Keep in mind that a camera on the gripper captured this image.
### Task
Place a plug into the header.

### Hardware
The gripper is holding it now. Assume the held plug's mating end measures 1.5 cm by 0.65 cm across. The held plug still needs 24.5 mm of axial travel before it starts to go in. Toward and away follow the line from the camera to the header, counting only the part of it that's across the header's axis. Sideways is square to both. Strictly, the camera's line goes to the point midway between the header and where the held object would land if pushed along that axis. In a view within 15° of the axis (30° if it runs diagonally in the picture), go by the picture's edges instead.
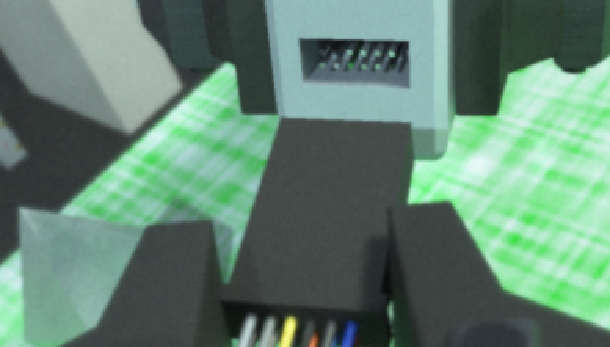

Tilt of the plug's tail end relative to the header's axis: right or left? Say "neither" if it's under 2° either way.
right
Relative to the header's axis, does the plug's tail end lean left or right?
right
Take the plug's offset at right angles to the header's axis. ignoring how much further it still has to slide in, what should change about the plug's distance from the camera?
make it farther
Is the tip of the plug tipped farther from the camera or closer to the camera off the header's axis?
closer
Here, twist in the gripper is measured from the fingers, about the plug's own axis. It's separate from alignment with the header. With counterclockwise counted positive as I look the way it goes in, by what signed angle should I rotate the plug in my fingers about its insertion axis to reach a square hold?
-5°
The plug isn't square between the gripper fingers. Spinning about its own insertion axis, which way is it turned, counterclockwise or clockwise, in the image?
counterclockwise
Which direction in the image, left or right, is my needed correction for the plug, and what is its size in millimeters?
Left, 3 mm
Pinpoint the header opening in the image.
(354, 63)
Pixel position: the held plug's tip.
(349, 138)
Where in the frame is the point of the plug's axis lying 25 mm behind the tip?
(305, 319)
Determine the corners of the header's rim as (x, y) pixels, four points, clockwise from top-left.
(298, 37), (409, 40), (410, 89), (302, 85)
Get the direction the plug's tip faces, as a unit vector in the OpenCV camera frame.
[0.14, -0.77, 0.62]
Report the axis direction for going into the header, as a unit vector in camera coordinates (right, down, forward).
[0.16, -0.54, 0.82]
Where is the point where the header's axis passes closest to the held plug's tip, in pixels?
(314, 144)
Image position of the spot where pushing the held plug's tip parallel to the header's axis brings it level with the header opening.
(384, 57)
